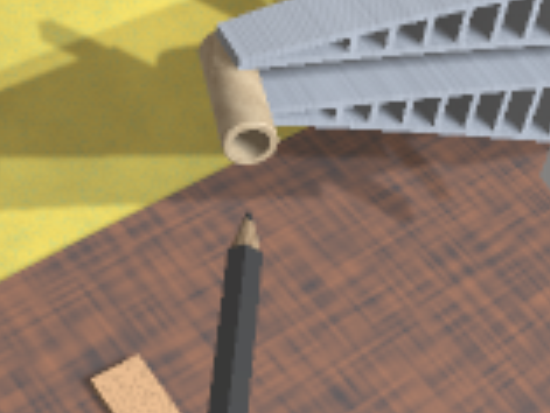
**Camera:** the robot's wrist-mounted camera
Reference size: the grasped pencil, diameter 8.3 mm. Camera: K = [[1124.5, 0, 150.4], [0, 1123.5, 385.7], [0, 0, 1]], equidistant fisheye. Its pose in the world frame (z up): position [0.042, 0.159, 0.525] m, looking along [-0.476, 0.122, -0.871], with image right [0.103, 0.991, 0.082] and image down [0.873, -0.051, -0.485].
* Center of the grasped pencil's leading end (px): [248, 212]
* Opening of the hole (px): [250, 144]
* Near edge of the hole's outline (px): [246, 130]
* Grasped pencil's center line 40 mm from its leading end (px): [233, 362]
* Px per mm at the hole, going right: 4.4
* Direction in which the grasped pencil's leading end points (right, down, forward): [0.13, -0.80, 0.59]
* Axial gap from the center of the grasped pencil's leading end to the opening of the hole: 23.1 mm
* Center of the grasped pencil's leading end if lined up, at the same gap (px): [269, 216]
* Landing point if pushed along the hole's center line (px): [231, 141]

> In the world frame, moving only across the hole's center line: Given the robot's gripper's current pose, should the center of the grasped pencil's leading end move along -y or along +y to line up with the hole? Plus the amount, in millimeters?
+y, 4.6 mm

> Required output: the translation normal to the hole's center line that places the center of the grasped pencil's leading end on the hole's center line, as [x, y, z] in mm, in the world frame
[0.2, 4.6, -1.2]

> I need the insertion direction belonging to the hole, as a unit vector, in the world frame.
[-0.99, 0.00, -0.14]

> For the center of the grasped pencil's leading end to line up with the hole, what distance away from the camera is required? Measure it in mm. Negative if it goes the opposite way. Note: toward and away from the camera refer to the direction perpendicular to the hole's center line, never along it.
2.5

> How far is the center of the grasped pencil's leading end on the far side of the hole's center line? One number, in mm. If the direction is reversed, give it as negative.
-2.5

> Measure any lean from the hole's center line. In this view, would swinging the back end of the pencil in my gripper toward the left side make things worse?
Yes

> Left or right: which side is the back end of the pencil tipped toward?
Left
